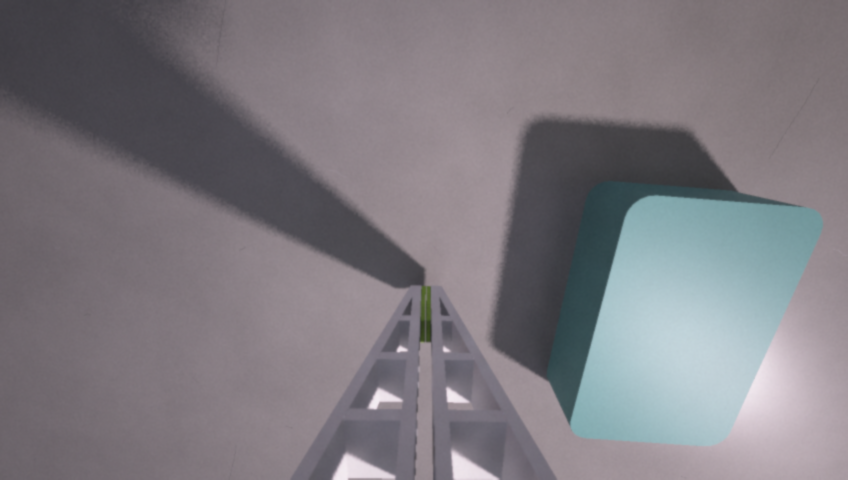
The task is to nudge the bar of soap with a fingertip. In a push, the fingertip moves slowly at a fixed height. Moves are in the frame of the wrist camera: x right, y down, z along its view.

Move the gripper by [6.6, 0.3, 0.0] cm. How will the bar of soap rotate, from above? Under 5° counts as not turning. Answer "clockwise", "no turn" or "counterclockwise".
no turn

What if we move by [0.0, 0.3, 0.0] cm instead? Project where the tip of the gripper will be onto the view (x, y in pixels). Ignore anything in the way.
[426, 304]
